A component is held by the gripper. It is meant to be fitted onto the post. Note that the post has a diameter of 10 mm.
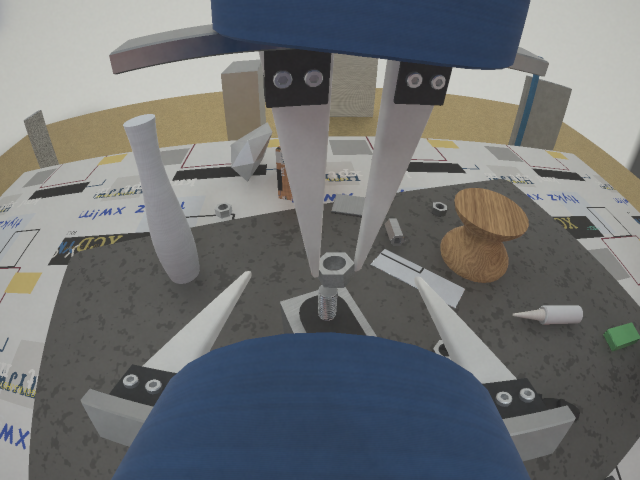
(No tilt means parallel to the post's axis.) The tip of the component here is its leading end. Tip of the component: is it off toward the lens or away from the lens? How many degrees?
Toward the lens, 5.1°
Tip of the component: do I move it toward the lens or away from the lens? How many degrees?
Away from the lens, 5.1°
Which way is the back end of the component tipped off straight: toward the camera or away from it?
The back end is tipped away from the camera.
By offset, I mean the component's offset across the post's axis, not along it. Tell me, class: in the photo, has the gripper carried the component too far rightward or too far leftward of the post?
It has carried it too far rightward.
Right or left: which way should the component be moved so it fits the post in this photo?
left
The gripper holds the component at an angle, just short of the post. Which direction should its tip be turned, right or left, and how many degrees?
Left, 6.5 degrees
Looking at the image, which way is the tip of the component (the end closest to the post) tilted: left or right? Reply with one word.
right
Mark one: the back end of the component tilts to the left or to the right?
left
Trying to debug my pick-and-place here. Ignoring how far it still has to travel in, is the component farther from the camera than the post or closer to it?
Farther
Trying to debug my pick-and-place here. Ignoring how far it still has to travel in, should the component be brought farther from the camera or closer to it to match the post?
Closer
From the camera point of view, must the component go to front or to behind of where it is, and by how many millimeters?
To front, 1.2 mm
